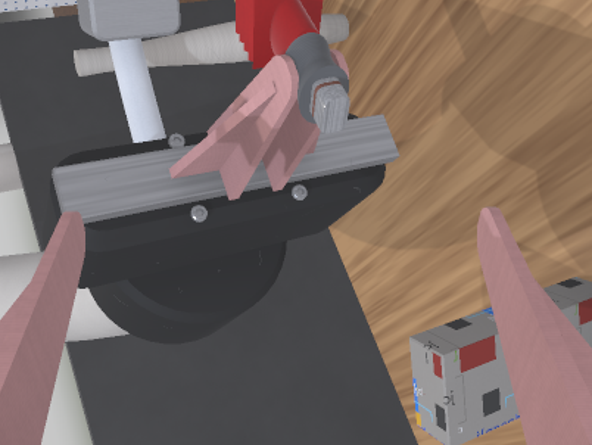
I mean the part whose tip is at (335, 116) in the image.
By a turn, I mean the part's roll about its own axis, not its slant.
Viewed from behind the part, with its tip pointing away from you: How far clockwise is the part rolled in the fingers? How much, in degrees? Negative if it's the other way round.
+10

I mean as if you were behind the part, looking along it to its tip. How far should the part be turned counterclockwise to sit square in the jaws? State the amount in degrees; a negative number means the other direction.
+10

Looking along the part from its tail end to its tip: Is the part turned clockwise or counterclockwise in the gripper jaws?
clockwise

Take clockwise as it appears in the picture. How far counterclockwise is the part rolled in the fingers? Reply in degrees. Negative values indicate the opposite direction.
+10
